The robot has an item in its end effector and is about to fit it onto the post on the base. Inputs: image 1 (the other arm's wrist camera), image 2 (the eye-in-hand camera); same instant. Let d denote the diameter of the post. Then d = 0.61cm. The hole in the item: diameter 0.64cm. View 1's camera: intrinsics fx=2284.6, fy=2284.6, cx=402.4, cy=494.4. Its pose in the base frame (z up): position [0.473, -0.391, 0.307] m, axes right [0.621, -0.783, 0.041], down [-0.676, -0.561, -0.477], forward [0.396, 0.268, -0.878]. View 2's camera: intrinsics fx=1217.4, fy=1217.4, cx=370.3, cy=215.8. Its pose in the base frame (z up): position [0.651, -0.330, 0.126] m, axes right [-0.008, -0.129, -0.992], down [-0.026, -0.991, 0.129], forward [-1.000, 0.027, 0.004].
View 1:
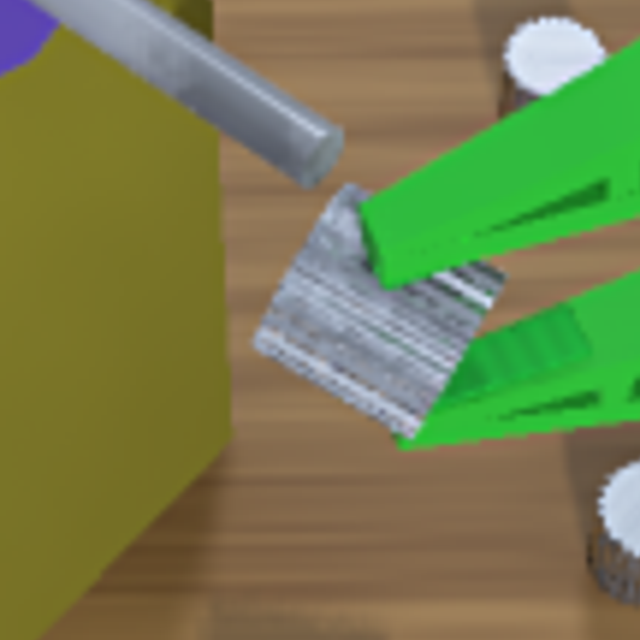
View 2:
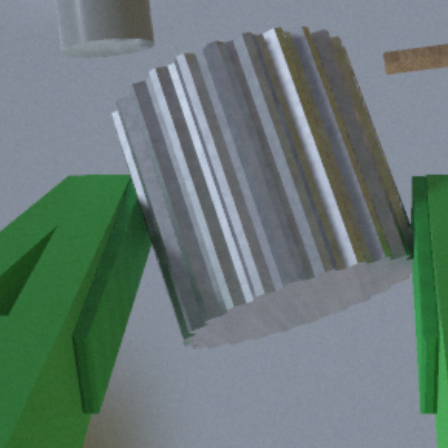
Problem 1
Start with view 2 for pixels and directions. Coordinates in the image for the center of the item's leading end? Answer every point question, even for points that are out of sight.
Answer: (230, 86)

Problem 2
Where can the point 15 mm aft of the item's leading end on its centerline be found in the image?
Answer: (296, 280)

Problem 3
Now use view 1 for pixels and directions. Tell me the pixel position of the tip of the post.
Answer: (323, 159)

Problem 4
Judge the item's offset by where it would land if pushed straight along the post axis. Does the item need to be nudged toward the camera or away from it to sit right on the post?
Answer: Toward it

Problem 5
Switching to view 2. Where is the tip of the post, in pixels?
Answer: (108, 48)

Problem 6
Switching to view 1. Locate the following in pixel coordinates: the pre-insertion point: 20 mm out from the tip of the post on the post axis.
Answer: (500, 279)

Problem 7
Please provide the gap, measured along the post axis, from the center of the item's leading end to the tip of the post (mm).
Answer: 3 mm

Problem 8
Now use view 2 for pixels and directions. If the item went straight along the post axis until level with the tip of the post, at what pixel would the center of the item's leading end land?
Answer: (225, 49)

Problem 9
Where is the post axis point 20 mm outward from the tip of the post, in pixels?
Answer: (145, 345)

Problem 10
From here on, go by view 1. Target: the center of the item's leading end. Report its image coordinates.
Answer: (300, 265)

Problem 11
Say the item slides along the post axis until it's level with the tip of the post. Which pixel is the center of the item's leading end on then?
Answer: (278, 249)

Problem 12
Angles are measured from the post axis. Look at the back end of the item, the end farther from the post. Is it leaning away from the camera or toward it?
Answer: Away

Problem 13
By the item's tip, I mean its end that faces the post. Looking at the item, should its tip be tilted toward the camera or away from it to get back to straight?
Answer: away
